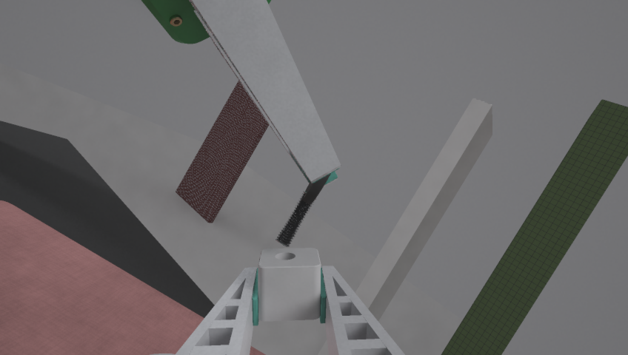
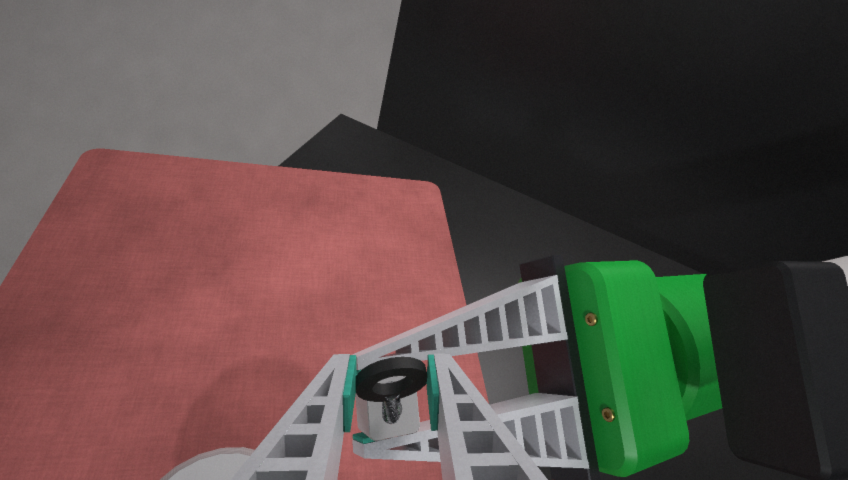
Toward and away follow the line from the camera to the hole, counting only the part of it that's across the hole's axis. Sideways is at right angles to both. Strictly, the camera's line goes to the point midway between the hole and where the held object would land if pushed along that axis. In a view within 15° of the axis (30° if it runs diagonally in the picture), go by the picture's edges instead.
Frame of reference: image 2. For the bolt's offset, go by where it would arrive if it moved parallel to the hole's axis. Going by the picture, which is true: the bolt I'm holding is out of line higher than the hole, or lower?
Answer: lower
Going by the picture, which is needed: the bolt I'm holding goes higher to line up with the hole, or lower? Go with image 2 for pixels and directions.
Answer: higher
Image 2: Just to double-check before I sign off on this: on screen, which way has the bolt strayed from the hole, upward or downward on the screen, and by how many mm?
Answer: Downward, 2 mm
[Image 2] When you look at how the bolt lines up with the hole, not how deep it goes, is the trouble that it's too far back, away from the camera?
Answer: No
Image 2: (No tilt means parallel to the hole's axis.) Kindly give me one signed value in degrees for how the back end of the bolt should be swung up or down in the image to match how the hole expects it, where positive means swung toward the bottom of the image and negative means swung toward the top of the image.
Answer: +19°
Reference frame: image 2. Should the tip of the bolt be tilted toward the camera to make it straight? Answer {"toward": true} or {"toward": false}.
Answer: {"toward": true}
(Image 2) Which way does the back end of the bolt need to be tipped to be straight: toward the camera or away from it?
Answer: The back end needs to be tipped away from the camera.
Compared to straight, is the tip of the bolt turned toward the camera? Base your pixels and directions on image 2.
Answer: No
